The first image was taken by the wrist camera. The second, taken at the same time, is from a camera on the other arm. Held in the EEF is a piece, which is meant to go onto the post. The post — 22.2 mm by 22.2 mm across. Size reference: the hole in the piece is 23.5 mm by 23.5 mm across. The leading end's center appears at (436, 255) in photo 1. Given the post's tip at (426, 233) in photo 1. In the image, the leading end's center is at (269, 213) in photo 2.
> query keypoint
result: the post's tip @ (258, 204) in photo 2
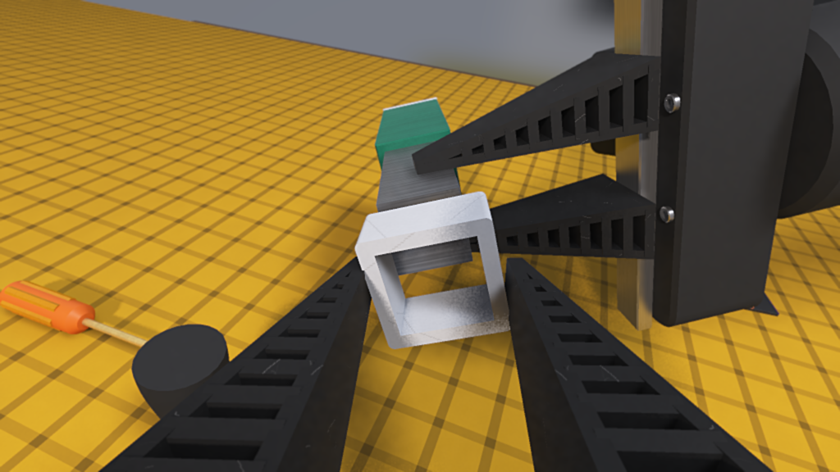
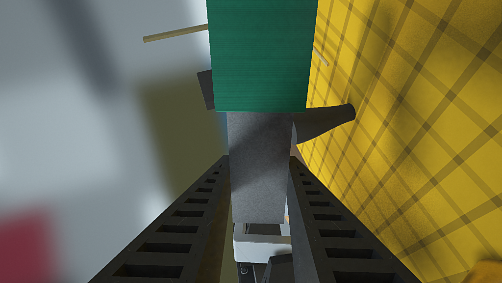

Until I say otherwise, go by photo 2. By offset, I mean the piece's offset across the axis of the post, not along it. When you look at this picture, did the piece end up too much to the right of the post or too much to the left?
right
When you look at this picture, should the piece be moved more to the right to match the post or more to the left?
left
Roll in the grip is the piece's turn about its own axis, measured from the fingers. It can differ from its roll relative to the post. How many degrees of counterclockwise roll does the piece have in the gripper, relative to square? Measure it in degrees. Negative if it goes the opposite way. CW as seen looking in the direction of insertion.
13
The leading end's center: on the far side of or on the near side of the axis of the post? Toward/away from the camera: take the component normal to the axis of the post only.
Near side
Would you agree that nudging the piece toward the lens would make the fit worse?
Yes
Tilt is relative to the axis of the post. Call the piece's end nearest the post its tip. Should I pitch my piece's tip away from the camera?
Yes.
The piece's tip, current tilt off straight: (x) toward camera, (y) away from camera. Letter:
x
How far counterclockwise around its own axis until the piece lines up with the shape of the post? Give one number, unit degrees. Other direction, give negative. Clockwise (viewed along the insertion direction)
-2
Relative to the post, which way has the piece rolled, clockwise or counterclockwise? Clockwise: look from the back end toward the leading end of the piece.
Counterclockwise
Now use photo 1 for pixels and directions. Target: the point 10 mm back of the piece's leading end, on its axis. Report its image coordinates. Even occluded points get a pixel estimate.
(436, 275)
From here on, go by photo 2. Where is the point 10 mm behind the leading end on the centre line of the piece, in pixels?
(268, 226)
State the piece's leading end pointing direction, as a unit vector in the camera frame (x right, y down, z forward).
[-0.01, -0.81, -0.58]
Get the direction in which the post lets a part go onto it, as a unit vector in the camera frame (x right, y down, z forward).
[0.00, -0.86, -0.52]
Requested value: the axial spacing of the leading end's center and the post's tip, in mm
4
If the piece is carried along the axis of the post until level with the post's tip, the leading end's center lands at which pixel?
(269, 207)
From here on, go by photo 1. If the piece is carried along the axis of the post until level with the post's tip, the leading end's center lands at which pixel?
(436, 249)
